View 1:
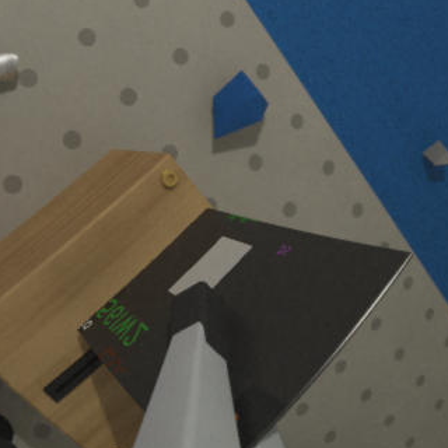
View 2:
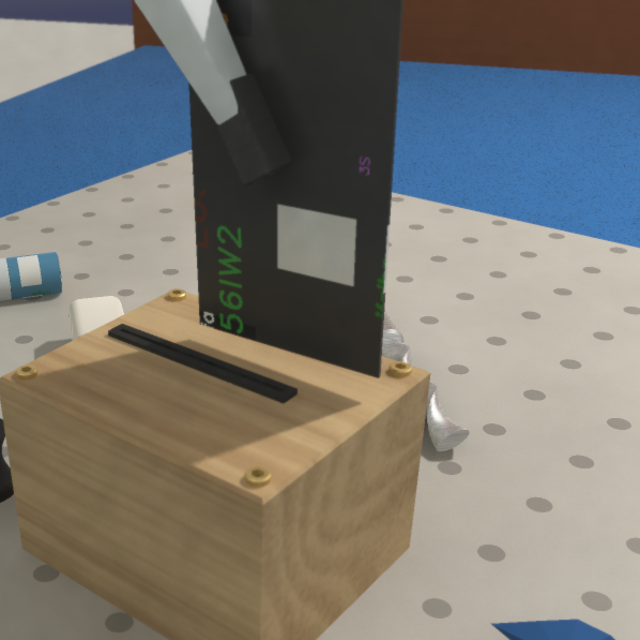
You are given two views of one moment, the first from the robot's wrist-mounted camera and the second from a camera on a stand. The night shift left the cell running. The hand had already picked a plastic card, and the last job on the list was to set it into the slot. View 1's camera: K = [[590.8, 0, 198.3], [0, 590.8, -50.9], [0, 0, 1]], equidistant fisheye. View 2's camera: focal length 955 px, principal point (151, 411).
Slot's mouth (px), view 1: (122, 335)
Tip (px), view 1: (144, 269)
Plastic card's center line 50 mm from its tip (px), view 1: (223, 317)
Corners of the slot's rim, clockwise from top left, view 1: (56, 389), (182, 276), (185, 279), (59, 391)
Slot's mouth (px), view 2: (196, 358)
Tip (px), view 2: (284, 349)
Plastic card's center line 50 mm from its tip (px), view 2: (284, 152)
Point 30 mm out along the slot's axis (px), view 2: (194, 248)
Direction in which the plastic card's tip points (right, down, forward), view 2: [0.07, 0.86, 0.50]
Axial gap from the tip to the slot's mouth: 3.1 mm
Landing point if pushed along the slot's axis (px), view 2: (283, 360)
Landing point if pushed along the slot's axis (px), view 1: (140, 267)

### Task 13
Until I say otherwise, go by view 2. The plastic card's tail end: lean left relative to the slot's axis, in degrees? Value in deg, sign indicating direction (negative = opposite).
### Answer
1

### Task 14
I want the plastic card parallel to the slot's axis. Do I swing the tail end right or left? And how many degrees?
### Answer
Right, 1°

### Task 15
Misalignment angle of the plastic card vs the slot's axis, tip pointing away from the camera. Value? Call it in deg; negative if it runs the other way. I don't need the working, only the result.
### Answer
-1

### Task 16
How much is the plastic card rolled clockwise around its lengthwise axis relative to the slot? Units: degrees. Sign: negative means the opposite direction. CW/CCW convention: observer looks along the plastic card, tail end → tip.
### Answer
-1

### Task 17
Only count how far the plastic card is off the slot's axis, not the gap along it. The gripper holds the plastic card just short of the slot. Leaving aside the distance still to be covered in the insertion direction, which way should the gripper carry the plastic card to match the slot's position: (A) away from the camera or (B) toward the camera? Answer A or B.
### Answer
A

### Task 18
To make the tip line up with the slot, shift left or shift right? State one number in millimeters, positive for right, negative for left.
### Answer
-22.3

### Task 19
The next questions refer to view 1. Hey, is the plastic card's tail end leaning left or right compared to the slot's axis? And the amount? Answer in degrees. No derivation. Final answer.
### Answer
Left, 1°
